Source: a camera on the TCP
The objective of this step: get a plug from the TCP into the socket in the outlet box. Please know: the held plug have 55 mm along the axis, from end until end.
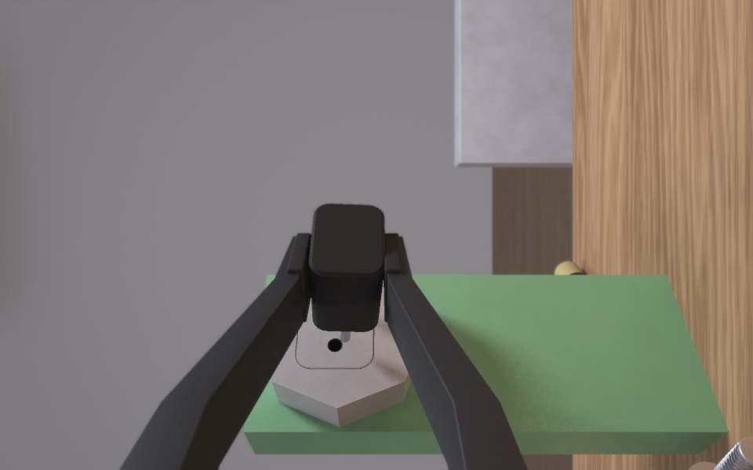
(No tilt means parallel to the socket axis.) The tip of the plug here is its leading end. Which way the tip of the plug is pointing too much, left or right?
It points too much to the left.

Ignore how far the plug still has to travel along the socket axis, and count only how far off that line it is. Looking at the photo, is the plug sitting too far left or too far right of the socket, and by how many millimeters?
Too far right, 4 mm

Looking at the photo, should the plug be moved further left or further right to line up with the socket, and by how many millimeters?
Further left, 4 mm
